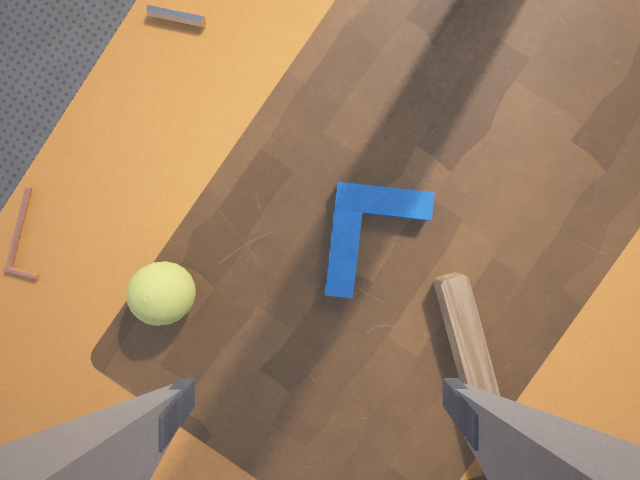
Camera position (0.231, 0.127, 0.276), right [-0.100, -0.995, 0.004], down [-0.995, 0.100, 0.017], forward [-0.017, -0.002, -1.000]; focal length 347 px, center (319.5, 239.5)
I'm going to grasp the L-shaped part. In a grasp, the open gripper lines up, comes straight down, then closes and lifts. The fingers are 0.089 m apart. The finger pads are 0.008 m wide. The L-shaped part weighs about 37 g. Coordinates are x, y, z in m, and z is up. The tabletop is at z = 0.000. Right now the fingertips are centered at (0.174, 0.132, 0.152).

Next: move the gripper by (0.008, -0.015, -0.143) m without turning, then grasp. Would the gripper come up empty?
No.

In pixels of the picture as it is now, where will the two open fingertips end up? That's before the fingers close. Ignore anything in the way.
(279, 295) and (394, 295)

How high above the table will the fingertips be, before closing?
0.008 m

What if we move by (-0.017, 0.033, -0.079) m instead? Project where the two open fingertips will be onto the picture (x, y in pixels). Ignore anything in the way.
(189, 364) and (340, 364)

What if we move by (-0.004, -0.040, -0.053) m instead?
(310, 344) and (482, 344)

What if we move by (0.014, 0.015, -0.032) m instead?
(183, 333) and (380, 333)

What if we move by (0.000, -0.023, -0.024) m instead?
(269, 361) and (475, 361)
